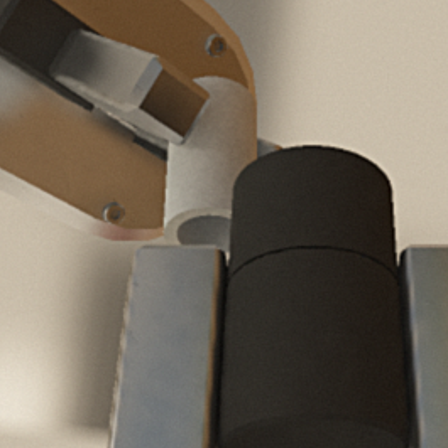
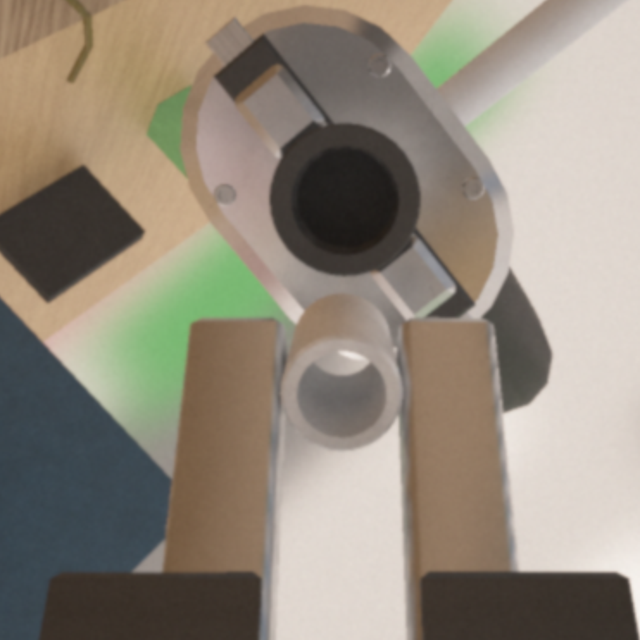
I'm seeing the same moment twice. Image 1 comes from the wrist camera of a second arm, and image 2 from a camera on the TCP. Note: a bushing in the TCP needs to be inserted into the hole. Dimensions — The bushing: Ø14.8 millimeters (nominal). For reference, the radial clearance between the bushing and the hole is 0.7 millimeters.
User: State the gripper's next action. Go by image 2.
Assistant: Tilt the bushing's rear end 2.5° up in the image, pivoting on its tip. Move the bushing 21.0 mm up in the image. Then push it straight in.
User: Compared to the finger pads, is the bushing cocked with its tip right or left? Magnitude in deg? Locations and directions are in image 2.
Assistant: 0.0°
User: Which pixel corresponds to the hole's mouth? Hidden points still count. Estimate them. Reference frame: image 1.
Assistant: (312, 194)
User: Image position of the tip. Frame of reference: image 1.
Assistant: (211, 235)
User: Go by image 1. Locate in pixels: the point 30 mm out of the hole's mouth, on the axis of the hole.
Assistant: (312, 45)
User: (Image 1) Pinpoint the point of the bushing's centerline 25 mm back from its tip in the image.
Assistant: (214, 117)
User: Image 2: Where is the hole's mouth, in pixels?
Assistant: (345, 201)
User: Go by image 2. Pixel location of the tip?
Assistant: (341, 341)
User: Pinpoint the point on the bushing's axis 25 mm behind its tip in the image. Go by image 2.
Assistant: (341, 388)
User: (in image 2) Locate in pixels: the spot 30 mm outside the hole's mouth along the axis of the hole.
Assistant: (342, 208)
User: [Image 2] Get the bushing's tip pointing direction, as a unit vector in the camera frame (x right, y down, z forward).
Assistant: [-0.01, -0.24, 0.97]
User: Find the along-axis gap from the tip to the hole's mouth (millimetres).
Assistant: 2.1 mm
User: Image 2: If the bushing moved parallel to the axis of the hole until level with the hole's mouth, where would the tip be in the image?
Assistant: (342, 338)
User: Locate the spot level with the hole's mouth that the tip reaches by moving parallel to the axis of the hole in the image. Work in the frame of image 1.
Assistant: (210, 246)
